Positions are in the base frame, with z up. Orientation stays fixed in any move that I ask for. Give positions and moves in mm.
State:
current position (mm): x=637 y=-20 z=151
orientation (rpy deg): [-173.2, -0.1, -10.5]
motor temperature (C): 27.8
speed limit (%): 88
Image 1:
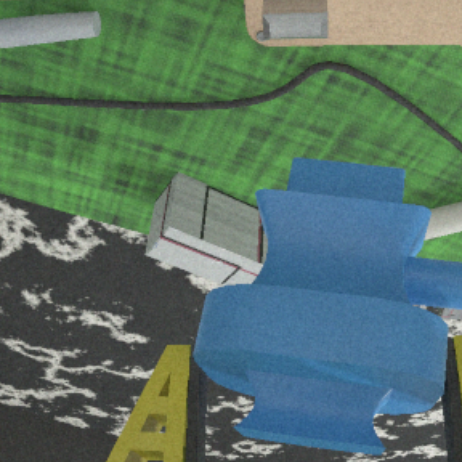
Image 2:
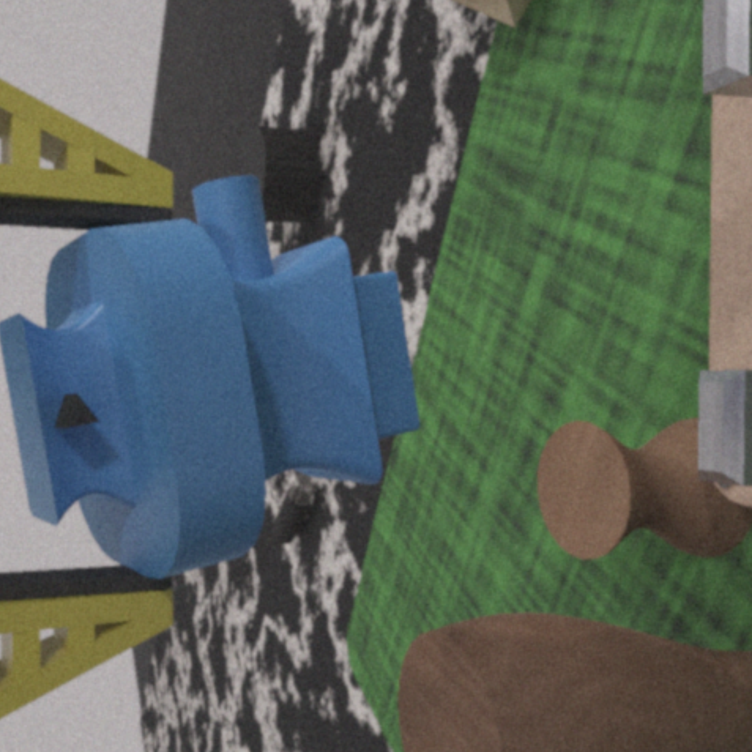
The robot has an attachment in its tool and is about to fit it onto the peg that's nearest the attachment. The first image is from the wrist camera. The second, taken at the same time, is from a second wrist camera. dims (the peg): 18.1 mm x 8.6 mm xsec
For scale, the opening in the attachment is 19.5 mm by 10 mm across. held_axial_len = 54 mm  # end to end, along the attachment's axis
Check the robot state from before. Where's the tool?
x=637 y=-20 z=151
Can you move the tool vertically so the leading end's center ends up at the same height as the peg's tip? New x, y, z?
x=637 y=-20 z=94
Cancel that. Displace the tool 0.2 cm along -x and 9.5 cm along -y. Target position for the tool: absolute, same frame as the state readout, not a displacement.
x=635 y=-115 z=151
